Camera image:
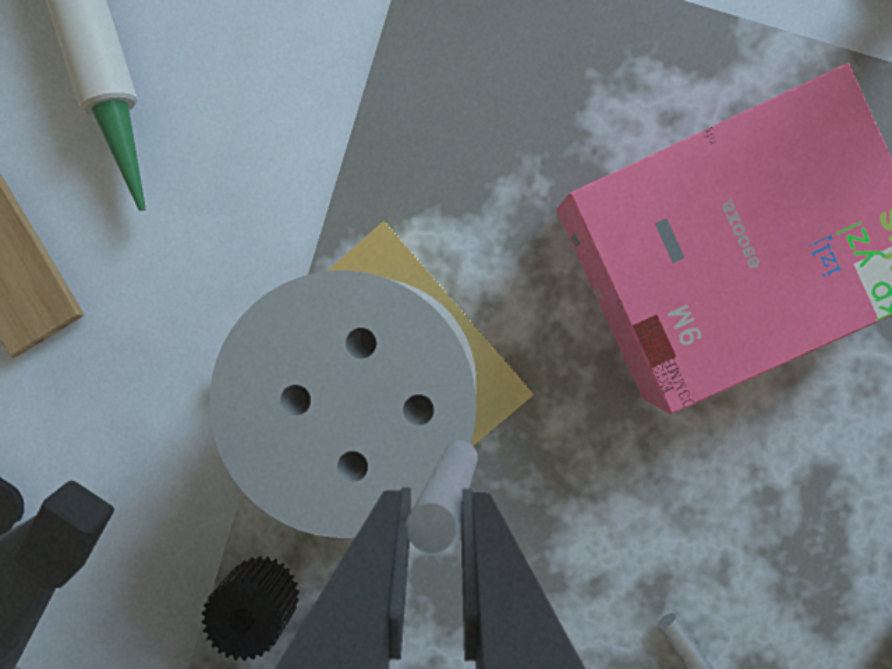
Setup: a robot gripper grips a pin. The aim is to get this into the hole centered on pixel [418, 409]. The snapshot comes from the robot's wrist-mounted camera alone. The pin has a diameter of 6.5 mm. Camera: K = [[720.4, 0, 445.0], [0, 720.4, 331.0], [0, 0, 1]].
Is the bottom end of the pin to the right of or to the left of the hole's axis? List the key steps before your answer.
Leading end at (460, 457), hole at (418, 409)
Gap along the axis ≈ 32.8 mm
Pushed straight in, it lands at (463, 427)
Its miss has a component of 44.8 px right
Scale that way ≈ 4.25 px/mm
Offset = 44.8 / 4.25 = 10.5 mm
Final answer: right
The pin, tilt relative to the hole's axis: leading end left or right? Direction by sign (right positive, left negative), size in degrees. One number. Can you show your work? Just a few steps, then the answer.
Leading end at (460, 457)
30 mm back along its center line: (442, 499)
If it were straight, that would be at (455, 500)
The difference has a component of 12.8 px left
At about 6.77 px/mm, that's 12.8 / 6.77 = 1.9 mm
Its rear end leans asin(1.9 / 30) = 4° that way, so its leading end points right
Final answer: 4
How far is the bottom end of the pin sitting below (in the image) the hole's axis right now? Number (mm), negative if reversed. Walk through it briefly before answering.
Leading end at (460, 457), hole at (418, 409)
Gap along the axis ≈ 32.8 mm
Pushed straight in, it lands at (463, 427)
Its miss has a component of 17.6 px toward the bottom of the picture
Scale that way ≈ 4.24 px/mm
Offset = 17.6 / 4.24 = 4.2 mm
Final answer: 4.2
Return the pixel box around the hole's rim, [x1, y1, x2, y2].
[403, 394, 434, 425]
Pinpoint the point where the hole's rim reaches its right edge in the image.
(434, 410)
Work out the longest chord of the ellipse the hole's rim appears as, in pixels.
31
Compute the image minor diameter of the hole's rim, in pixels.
31
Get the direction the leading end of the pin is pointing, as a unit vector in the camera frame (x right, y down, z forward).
[0.11, -0.04, 0.99]
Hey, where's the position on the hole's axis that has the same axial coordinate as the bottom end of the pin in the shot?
(404, 435)
